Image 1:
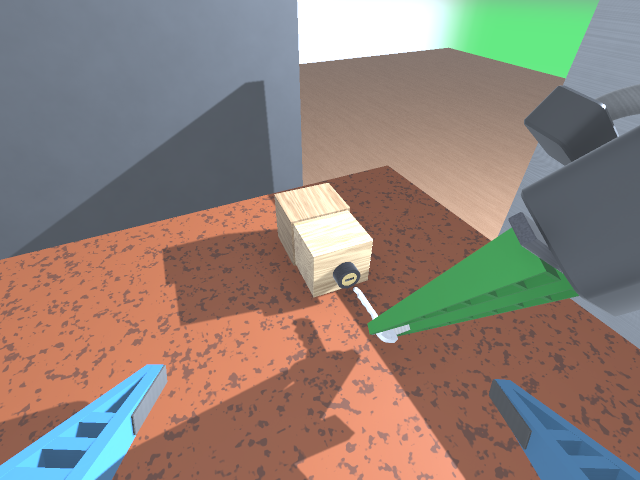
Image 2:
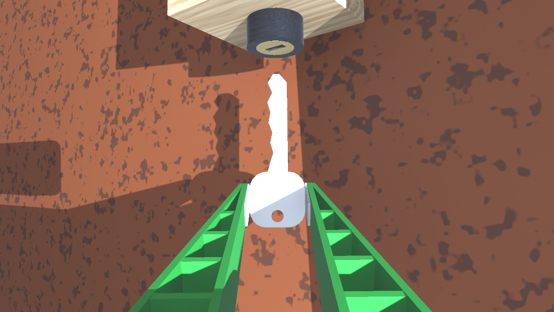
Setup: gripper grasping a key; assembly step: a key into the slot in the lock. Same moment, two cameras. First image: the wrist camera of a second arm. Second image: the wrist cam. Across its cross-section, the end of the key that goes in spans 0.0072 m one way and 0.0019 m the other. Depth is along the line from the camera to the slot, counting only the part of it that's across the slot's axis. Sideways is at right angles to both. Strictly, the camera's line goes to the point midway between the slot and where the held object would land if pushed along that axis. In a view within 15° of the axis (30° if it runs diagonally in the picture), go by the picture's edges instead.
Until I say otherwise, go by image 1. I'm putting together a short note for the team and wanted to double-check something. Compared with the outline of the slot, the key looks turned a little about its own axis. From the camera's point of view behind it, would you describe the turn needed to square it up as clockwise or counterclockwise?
Counterclockwise
